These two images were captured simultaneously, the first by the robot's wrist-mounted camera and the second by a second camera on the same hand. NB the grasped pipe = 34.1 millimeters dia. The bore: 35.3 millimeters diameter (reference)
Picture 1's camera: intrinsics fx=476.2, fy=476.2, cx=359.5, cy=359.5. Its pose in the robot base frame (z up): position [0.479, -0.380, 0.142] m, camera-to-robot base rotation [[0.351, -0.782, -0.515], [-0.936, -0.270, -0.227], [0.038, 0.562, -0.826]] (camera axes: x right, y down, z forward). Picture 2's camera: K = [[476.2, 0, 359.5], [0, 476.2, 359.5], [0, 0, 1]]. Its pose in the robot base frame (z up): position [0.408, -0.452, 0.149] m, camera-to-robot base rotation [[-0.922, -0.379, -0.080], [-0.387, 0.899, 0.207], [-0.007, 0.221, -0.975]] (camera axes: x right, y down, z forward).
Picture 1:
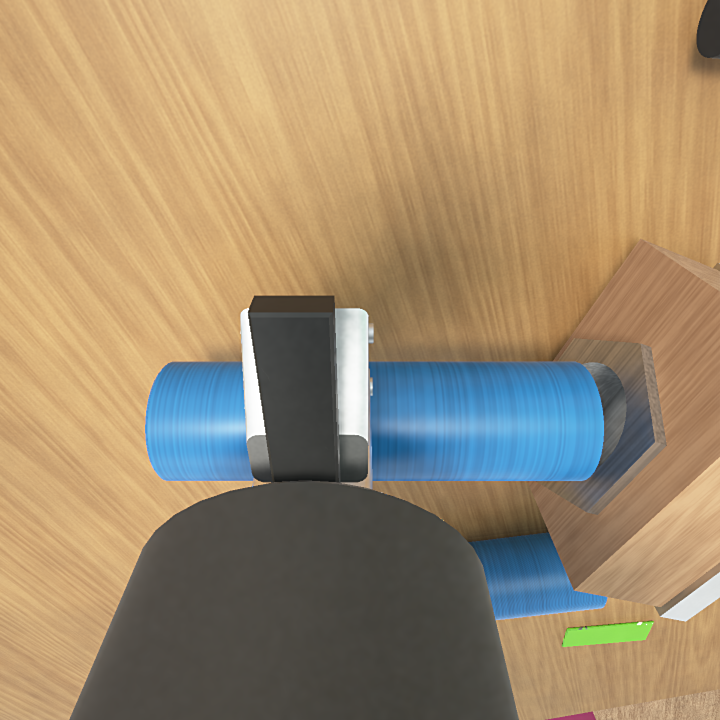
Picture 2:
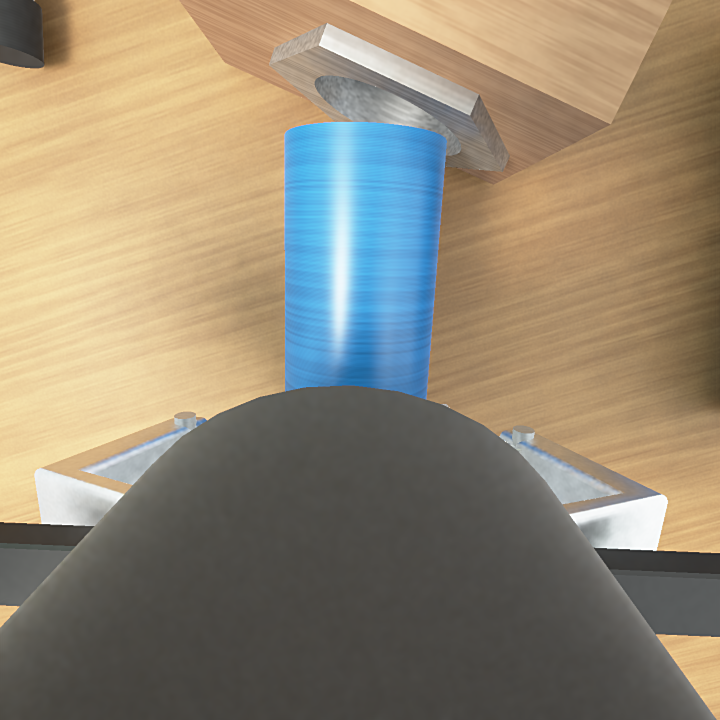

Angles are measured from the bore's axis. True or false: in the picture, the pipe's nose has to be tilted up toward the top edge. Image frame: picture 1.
False
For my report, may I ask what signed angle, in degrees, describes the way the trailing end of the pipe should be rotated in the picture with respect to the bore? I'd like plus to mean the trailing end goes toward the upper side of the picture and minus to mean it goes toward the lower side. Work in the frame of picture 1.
+16.2°
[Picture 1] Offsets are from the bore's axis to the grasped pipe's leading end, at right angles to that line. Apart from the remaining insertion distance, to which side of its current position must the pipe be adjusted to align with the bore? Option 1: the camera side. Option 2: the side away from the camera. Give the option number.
2
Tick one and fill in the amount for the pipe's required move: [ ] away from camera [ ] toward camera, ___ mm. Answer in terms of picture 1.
Away from camera, 6.9 mm
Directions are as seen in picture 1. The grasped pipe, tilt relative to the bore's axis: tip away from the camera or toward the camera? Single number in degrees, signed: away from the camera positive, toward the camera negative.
-13.0
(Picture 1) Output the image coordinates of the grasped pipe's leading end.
[573, 420]
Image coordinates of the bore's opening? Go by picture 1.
[579, 417]
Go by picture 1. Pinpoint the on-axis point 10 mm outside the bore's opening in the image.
[552, 409]
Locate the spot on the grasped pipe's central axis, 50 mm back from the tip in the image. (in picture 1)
[401, 420]
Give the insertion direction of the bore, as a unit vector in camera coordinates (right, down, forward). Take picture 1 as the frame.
[0.94, 0.27, 0.23]
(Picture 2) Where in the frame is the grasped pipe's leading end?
[365, 140]
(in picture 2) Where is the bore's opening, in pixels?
[388, 119]
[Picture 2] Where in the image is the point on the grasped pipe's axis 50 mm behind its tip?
[356, 366]
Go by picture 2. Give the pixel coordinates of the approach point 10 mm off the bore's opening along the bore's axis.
[370, 163]
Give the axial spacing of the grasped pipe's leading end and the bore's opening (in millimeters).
7.2 mm
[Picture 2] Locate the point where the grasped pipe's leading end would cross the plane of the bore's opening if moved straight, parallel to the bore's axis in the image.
[379, 106]
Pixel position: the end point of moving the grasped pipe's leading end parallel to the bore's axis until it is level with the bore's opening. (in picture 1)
[594, 426]
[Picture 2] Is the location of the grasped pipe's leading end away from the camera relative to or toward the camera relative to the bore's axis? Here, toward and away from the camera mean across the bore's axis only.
Toward
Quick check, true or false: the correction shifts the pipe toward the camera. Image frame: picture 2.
False
